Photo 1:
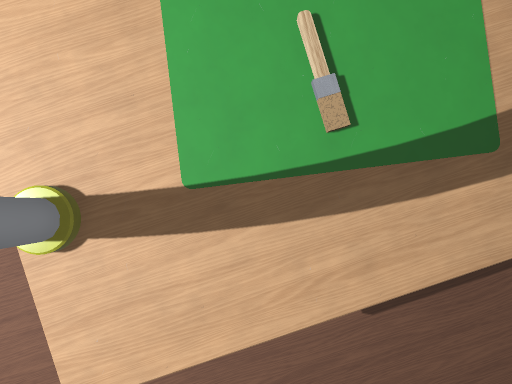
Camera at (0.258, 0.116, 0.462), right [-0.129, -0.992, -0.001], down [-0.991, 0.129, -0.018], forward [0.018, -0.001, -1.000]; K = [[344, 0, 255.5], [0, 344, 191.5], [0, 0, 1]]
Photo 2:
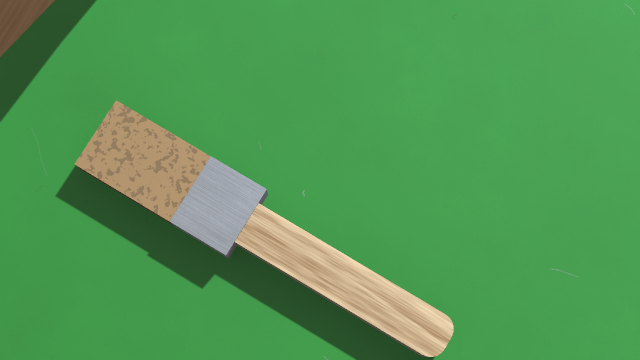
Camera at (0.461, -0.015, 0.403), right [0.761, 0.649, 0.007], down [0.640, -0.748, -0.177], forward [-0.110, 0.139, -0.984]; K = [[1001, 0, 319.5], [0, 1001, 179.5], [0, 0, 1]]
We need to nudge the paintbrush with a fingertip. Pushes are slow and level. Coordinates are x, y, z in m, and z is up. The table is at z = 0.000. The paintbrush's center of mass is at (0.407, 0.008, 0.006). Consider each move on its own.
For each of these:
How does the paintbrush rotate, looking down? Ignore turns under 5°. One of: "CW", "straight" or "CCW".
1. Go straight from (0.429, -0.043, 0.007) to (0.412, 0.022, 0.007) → CCW
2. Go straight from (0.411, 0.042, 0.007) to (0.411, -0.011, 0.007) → CW
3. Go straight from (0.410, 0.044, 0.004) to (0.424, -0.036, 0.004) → CW
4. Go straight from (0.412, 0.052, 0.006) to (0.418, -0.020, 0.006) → CW
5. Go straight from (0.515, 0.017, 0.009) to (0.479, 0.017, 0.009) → straight
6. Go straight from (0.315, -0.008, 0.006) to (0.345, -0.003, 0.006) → straight
